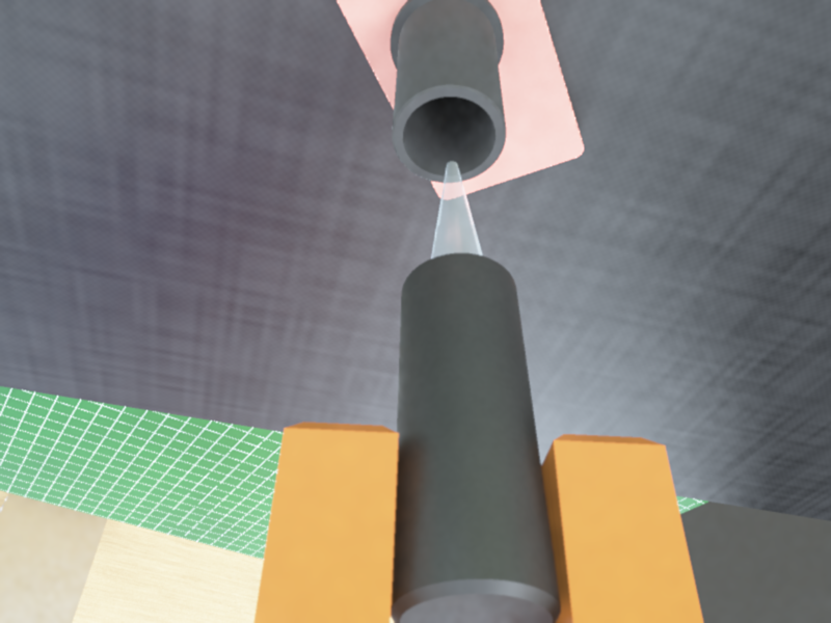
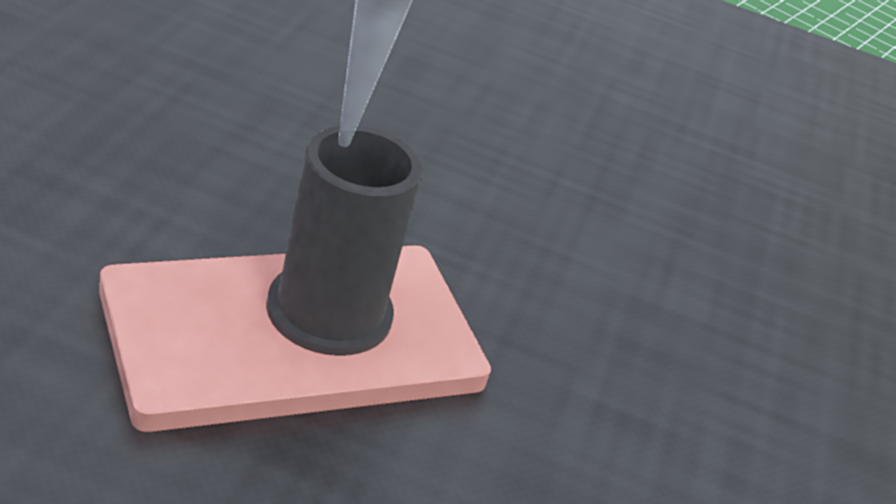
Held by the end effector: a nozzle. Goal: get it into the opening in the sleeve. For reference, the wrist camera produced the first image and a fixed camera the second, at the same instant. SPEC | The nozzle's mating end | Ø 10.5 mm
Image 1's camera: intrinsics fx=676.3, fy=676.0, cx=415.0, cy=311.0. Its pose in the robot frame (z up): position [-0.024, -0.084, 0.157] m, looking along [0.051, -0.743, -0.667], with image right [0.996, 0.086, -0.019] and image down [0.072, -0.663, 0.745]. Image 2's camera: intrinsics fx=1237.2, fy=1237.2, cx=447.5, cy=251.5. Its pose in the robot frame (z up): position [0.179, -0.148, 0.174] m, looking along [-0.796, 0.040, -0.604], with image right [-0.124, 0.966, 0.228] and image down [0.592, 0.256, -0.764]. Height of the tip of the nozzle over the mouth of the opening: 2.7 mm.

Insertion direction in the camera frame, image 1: [0.02, -0.74, 0.67]
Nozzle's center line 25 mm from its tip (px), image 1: [456, 248]
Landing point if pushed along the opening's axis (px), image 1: [451, 157]
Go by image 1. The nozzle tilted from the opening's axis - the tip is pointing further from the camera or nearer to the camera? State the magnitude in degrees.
3° further
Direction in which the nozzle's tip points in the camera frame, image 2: [-0.27, 0.75, 0.61]
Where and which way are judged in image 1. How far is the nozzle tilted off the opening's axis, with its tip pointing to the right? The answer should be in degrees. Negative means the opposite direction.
-1
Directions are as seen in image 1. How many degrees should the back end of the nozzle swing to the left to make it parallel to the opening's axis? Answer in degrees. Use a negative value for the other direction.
1
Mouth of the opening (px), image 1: [449, 138]
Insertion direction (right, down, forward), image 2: [-0.23, 0.76, 0.60]
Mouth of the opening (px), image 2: [365, 158]
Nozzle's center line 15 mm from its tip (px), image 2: [362, 75]
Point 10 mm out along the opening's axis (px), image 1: [449, 169]
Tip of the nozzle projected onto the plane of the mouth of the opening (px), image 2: [341, 155]
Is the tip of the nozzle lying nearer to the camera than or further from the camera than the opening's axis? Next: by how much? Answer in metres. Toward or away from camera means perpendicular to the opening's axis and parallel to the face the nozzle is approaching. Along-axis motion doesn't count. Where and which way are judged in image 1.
0.005 m further
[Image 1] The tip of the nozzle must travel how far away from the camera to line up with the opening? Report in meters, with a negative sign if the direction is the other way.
-0.005
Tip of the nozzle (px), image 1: [452, 165]
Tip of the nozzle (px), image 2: [343, 143]
